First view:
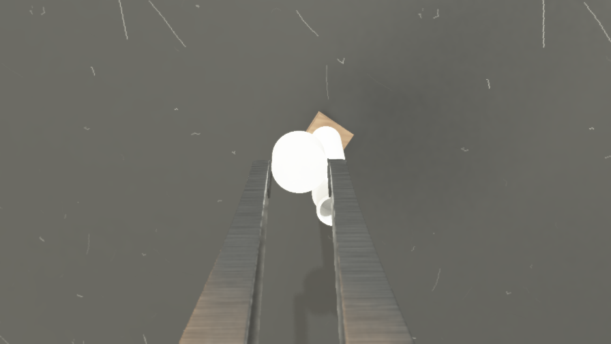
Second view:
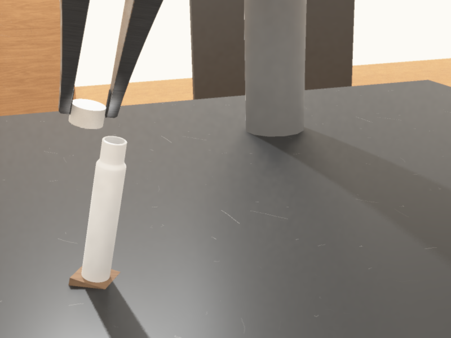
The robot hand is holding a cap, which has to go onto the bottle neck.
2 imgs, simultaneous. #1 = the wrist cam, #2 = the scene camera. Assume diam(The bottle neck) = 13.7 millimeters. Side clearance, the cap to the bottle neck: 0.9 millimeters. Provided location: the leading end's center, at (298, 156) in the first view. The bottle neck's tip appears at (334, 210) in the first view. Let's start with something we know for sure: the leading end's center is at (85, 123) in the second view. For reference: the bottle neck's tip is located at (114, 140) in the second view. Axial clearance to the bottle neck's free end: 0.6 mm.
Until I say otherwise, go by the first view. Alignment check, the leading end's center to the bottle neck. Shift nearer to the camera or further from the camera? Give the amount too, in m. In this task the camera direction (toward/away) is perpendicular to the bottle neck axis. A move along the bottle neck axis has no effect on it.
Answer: 0.0235 m further
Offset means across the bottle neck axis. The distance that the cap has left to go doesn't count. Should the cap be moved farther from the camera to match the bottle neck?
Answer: Yes
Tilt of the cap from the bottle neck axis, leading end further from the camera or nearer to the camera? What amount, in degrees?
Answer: 0°
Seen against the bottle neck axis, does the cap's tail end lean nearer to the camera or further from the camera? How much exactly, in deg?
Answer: 0°
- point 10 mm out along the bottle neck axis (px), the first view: (335, 222)
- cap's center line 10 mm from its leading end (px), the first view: (299, 165)
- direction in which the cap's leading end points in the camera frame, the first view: [-0.04, -0.37, 0.93]
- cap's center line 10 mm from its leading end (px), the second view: (88, 107)
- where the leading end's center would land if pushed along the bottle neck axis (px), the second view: (85, 124)
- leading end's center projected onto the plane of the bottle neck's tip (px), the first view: (298, 155)
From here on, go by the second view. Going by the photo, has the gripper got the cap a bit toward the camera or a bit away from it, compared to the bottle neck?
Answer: A bit away from the camera, 20.2 mm.
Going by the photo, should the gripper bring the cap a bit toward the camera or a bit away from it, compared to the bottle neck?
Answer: A bit toward the camera, 20.2 mm.
